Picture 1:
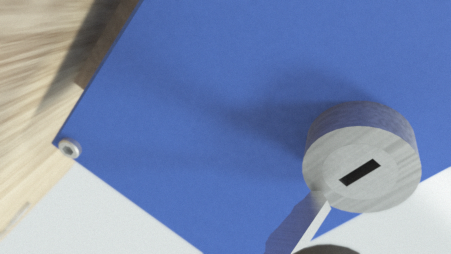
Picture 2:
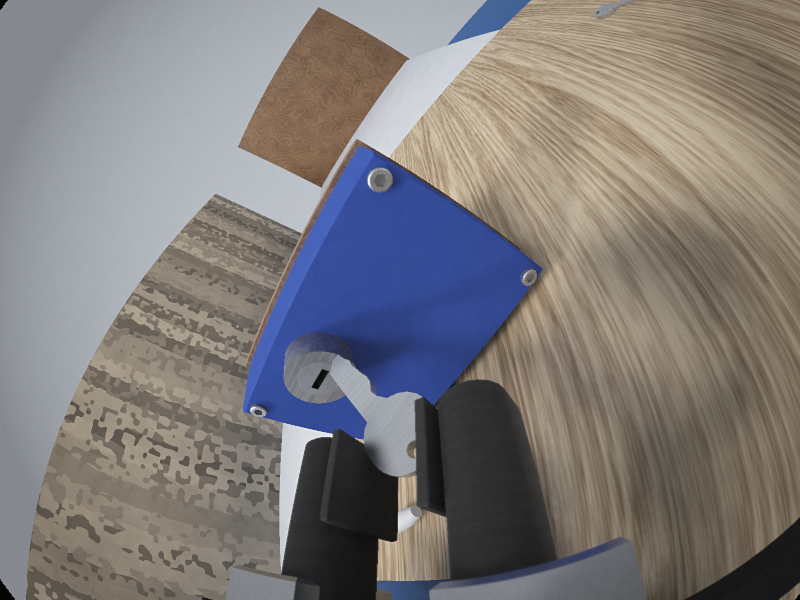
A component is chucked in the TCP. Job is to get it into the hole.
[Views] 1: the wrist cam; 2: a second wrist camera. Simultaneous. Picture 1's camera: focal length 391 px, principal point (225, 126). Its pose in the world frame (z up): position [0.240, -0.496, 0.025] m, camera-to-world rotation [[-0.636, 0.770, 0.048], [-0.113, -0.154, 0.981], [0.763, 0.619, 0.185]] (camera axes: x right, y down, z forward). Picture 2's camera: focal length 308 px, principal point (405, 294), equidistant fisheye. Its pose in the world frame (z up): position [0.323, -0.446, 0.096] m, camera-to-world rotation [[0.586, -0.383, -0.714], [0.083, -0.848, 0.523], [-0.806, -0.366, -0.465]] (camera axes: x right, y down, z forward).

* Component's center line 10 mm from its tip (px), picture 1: (295, 225)
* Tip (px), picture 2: (337, 359)
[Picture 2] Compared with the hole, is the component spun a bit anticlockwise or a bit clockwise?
clockwise
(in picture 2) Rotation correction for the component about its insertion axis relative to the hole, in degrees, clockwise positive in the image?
-21
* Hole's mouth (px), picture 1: (359, 172)
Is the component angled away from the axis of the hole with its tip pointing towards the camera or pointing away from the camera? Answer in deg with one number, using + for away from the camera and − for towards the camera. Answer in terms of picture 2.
6
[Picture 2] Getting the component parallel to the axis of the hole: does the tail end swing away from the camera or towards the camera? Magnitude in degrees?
6 deg away
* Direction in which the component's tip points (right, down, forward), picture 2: [-0.58, -0.35, 0.73]
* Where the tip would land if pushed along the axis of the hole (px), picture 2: (337, 357)
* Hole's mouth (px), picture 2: (319, 379)
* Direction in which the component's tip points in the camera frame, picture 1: [0.59, -0.50, 0.64]
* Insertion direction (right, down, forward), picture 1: [0.26, -0.56, 0.79]
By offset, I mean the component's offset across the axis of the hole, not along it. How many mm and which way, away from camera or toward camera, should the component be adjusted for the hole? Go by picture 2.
8.5 mm away from the camera.
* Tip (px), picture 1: (317, 195)
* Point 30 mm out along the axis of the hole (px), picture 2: (328, 464)
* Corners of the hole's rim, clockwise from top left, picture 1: (338, 179), (372, 158), (381, 165), (346, 186)
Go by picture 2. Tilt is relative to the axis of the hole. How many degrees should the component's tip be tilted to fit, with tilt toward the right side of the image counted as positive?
20°
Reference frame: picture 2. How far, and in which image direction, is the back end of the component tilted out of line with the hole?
20° to the right
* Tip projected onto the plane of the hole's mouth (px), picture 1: (317, 192)
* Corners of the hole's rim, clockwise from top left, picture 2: (322, 368), (329, 371), (318, 389), (311, 387)
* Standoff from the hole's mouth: 0.7 mm
